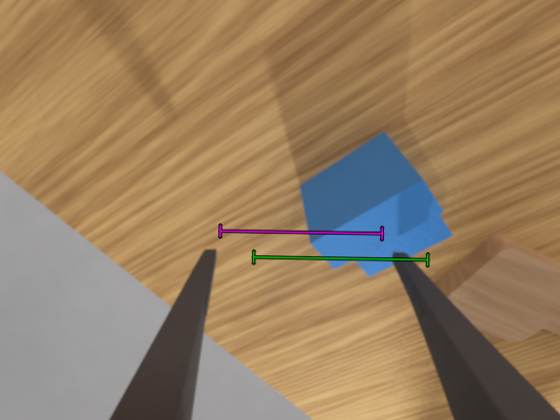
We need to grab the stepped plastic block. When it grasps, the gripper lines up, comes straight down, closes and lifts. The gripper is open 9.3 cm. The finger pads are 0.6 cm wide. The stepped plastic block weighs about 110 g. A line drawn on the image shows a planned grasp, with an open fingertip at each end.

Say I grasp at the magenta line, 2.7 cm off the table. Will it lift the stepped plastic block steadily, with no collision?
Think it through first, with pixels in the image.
Open fingertips: (220, 231) and (382, 233)
Way in: clear.
The fingers overlap it by 2.7 cm from their tips.
They only catch its edge, so the first finger pushes it aside.
Answer: No
